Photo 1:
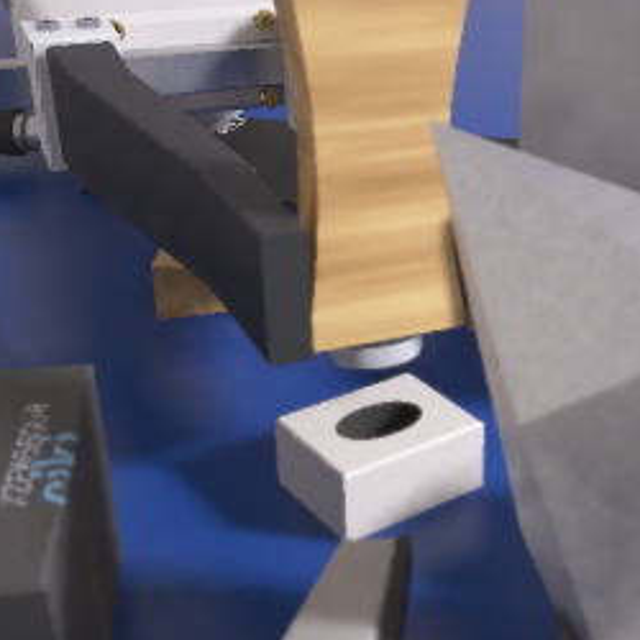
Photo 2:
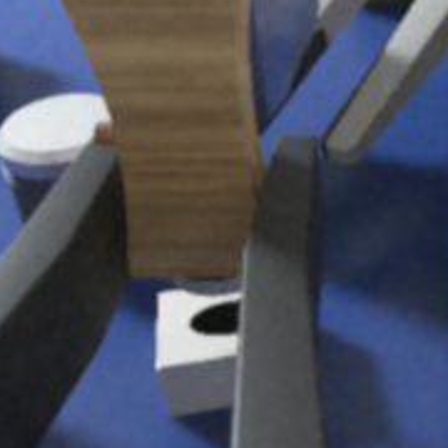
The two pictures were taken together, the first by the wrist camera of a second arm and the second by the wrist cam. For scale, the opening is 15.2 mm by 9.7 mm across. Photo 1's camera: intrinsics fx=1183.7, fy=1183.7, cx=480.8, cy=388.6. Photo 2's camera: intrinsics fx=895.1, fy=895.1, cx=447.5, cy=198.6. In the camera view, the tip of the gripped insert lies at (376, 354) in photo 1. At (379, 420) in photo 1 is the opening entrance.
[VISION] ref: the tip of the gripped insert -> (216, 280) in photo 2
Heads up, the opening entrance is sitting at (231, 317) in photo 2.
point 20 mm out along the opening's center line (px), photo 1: (376, 305)
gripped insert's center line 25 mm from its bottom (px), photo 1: (373, 201)
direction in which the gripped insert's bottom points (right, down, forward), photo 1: [-0.03, 0.87, 0.50]
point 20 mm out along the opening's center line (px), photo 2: (214, 230)
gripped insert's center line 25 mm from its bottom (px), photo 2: (193, 159)
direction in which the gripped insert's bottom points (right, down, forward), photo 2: [0.00, 0.82, 0.58]
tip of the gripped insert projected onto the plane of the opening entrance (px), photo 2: (225, 325)
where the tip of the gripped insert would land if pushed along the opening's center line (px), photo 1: (378, 413)

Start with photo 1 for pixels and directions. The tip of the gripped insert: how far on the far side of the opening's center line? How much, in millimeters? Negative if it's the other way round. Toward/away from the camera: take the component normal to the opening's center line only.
2.2

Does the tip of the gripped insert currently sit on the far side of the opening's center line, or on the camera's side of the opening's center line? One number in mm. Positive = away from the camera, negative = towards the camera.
2.2

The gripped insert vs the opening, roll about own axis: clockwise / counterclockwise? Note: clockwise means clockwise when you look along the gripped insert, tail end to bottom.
clockwise

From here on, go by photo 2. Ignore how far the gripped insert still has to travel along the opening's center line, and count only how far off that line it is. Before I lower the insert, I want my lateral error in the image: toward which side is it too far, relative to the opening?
The left.

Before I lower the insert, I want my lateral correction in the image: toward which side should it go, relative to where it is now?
The right.
